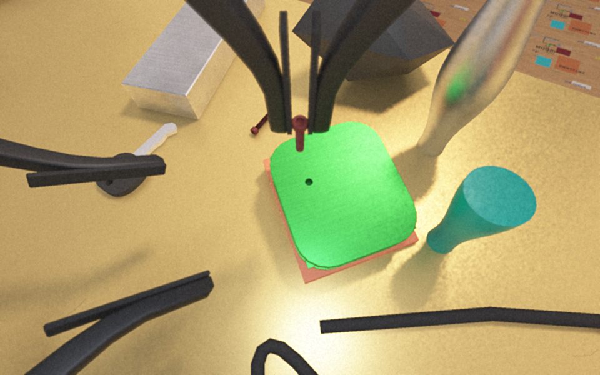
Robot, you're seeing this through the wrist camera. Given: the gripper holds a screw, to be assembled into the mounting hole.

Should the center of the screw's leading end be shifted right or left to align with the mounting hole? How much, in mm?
Right, 4.0 mm

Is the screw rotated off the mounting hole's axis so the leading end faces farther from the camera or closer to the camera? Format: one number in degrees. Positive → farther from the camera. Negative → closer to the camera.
0

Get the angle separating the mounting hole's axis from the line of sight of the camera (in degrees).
21°

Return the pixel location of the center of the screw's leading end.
(299, 148)

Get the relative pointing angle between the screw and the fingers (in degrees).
0°

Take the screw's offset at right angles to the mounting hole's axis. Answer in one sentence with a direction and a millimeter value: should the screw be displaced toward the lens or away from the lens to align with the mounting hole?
It should be displaced 0.7 mm toward the lens.

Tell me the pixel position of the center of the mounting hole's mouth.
(309, 181)

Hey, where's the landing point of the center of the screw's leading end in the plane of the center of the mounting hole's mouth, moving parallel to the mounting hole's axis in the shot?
(299, 180)

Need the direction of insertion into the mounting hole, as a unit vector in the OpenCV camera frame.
[0.00, 0.34, 0.94]
